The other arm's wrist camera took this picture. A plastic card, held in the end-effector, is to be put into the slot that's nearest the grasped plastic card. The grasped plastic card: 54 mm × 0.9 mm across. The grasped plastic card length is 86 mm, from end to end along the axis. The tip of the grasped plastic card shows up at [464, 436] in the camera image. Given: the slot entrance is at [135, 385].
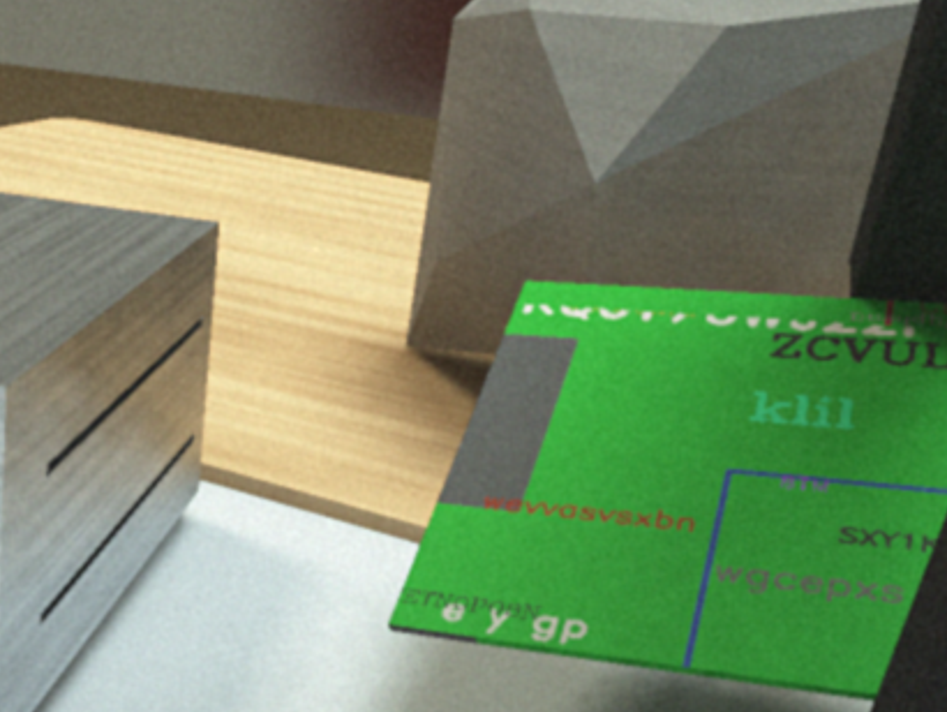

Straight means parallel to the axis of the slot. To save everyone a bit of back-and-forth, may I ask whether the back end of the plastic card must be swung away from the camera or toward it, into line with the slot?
Away
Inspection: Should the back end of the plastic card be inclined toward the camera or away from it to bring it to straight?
The back end should be inclined 11° away from the camera.
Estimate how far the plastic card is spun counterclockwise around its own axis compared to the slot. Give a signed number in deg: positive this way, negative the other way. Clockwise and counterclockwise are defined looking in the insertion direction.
23
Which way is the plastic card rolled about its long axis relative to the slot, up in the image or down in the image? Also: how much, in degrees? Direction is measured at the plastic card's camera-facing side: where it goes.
Down, 23°
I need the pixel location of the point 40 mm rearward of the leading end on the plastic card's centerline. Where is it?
[884, 475]
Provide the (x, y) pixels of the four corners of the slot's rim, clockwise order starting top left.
[51, 460], [200, 318], [199, 328], [50, 473]
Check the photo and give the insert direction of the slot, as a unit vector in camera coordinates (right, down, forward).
[-0.97, -0.16, 0.20]
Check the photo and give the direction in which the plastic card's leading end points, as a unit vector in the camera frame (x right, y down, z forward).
[-0.92, -0.09, 0.39]
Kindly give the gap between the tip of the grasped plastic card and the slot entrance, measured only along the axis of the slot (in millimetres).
35.2 mm
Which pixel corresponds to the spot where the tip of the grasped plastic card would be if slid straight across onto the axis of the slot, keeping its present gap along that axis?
[464, 436]
